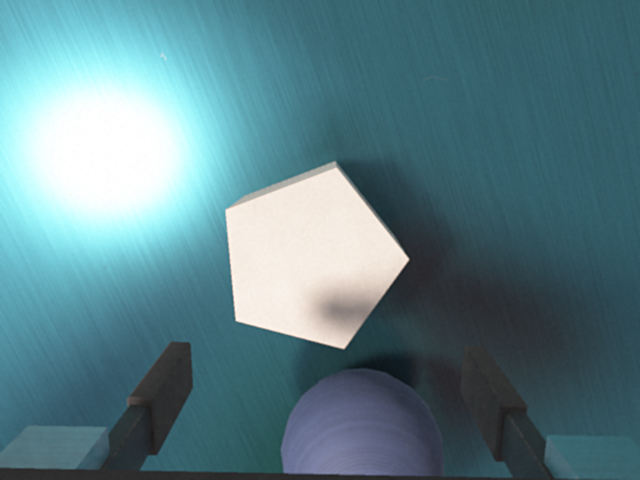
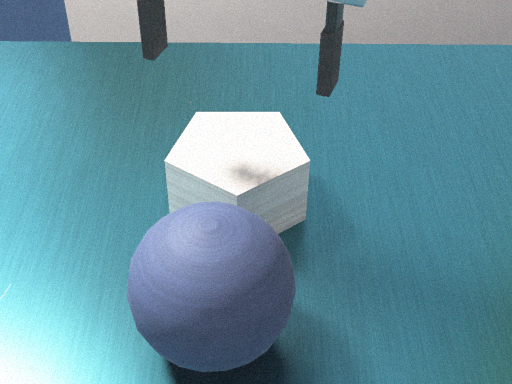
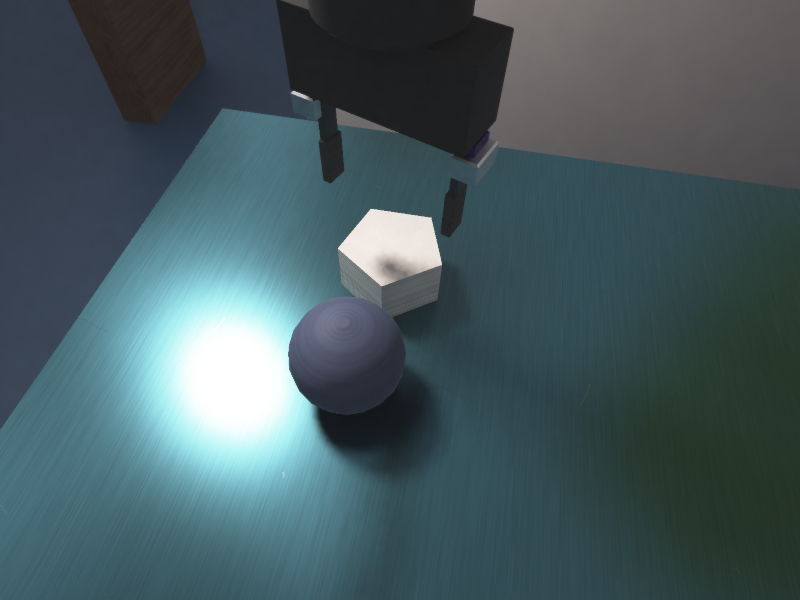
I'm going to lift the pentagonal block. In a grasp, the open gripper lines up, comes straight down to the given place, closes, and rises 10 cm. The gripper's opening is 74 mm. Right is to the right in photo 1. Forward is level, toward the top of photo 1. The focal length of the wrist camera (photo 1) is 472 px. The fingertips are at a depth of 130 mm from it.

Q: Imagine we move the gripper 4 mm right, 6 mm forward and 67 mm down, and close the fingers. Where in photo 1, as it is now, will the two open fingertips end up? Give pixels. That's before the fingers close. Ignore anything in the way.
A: [247, 273] and [427, 276]

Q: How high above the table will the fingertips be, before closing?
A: 26 mm

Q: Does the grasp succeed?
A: No.
